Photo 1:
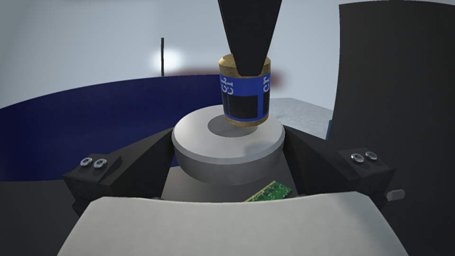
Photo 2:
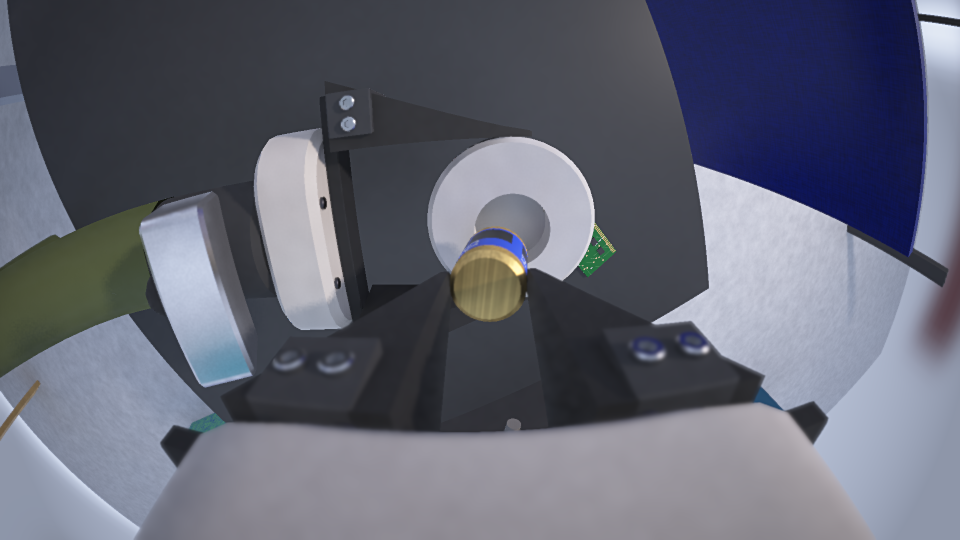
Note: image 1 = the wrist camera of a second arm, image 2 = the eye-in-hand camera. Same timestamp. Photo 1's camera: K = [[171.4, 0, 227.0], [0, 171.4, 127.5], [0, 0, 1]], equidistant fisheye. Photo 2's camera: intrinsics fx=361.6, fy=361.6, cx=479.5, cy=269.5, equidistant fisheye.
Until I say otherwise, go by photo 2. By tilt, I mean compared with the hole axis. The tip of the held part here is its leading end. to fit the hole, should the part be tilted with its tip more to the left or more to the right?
left
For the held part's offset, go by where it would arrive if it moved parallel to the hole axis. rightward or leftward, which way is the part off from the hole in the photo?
leftward
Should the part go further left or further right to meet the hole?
right
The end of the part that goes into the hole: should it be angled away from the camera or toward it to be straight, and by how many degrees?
Toward the camera, 4°
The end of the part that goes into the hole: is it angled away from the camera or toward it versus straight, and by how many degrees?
Away from the camera, 4°
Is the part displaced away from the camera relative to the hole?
Yes
